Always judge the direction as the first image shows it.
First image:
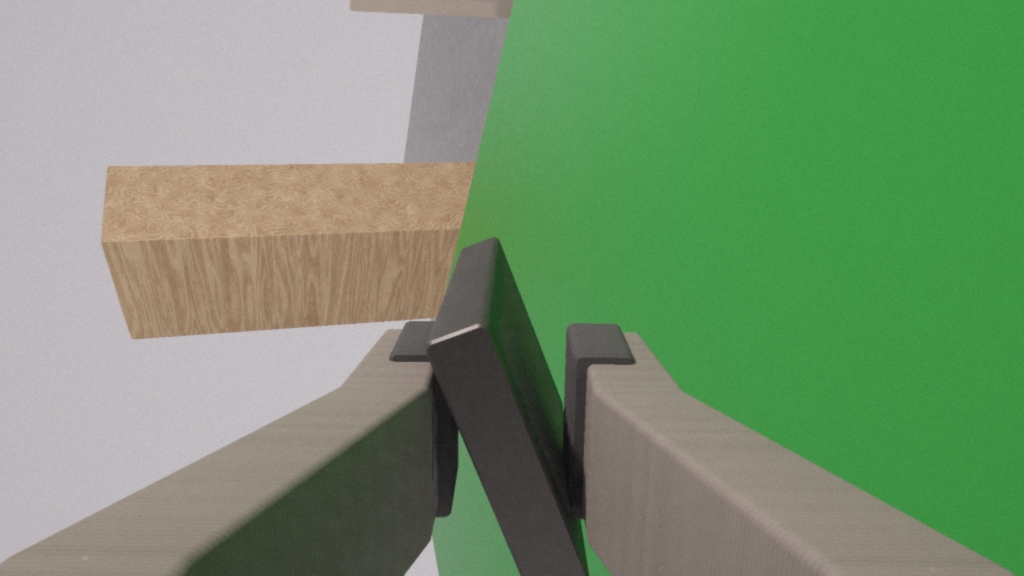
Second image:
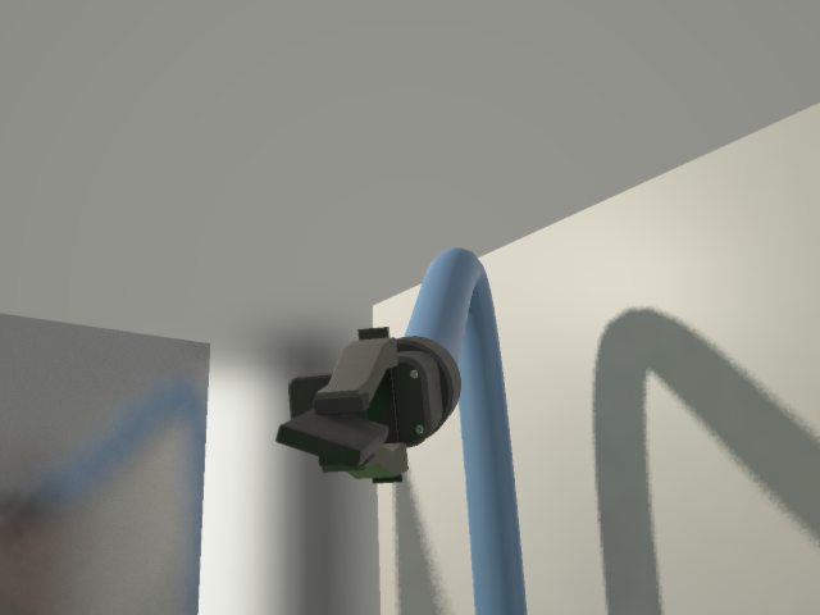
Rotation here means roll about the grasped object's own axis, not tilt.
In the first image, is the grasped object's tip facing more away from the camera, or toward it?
Away
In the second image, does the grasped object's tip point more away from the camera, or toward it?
Toward
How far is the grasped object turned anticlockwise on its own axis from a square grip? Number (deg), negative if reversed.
22
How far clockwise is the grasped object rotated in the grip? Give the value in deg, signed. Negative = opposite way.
-22
